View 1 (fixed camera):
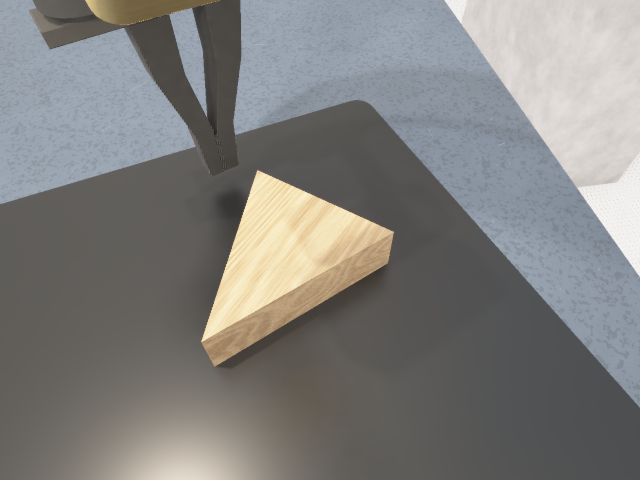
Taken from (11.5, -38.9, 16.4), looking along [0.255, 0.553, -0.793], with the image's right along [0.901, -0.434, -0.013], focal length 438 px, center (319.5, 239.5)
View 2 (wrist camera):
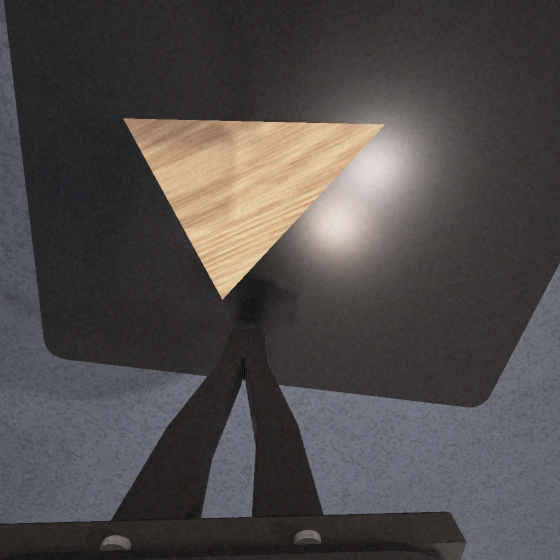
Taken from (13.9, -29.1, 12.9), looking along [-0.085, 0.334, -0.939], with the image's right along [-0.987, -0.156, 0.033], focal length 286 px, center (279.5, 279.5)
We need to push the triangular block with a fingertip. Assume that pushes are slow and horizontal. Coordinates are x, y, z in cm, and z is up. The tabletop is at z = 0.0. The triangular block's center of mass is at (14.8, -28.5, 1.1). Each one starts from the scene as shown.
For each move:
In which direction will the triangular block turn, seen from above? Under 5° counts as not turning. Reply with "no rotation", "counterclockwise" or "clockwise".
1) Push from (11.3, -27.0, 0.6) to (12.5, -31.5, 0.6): counterclockwise
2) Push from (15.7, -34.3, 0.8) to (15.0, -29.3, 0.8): no rotation
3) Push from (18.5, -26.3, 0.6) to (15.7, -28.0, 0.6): no rotation
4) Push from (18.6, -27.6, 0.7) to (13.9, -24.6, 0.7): counterclockwise
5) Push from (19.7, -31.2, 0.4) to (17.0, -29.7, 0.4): counterclockwise
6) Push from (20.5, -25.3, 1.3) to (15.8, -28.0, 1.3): no rotation
